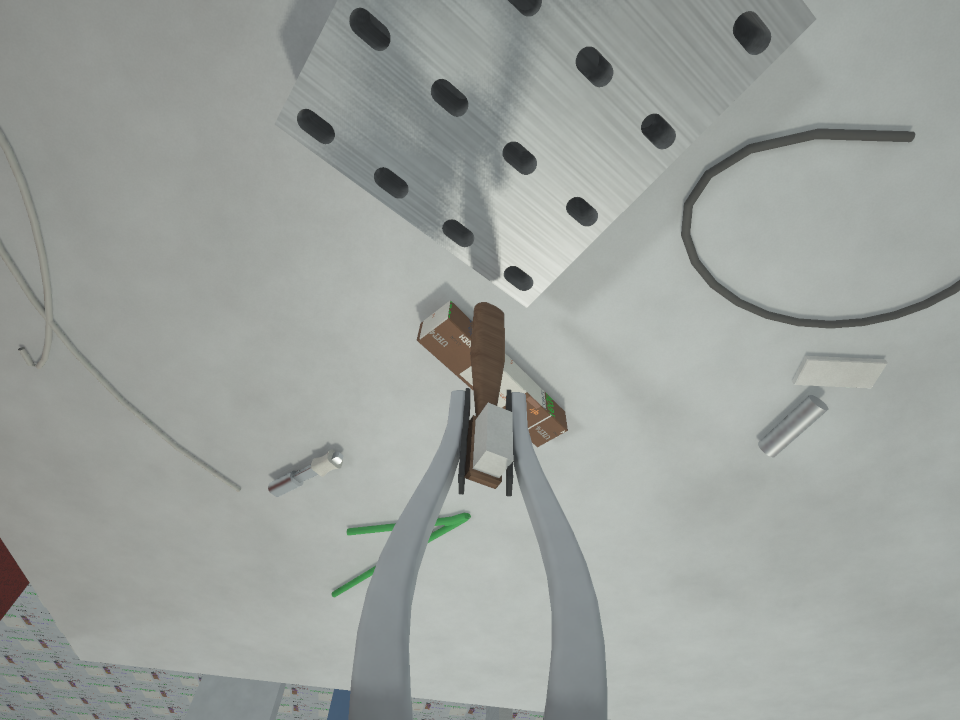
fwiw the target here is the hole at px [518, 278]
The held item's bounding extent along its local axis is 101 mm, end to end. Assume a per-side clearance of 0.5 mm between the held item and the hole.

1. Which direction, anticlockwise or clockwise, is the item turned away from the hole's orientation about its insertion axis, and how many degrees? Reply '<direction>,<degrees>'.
anticlockwise,11.5

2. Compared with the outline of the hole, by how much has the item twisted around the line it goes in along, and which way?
Anticlockwise, 11.5°.

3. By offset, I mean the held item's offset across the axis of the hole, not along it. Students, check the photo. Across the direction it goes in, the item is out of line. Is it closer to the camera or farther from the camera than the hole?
Farther

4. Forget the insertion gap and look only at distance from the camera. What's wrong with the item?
Too far from the camera.

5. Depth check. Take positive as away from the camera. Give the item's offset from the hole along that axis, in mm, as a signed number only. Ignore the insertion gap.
+7.4

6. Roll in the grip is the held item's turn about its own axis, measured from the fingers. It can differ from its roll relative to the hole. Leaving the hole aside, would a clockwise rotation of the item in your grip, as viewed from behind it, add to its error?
Yes

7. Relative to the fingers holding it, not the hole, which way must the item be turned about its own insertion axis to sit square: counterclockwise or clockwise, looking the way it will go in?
Counterclockwise

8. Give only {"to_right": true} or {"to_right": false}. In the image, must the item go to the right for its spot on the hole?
{"to_right": true}

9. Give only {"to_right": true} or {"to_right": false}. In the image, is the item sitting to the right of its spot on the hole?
{"to_right": false}

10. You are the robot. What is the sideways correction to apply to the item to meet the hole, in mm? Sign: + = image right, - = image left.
+13.6 mm
